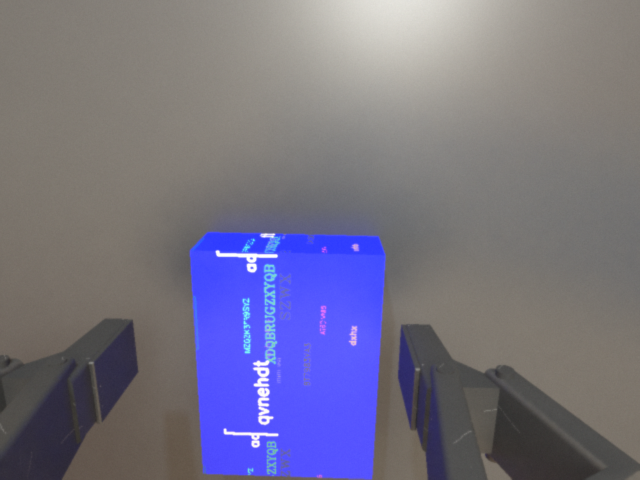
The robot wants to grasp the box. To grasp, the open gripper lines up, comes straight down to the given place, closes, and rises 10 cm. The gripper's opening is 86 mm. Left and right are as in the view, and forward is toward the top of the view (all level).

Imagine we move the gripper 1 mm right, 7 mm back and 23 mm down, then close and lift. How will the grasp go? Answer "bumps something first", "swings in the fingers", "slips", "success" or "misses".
success

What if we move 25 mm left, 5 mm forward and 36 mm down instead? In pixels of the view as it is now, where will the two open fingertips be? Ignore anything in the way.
[107, 289] and [323, 293]

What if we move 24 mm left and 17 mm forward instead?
[56, 297] and [325, 302]

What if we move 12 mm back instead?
[140, 379] and [397, 384]
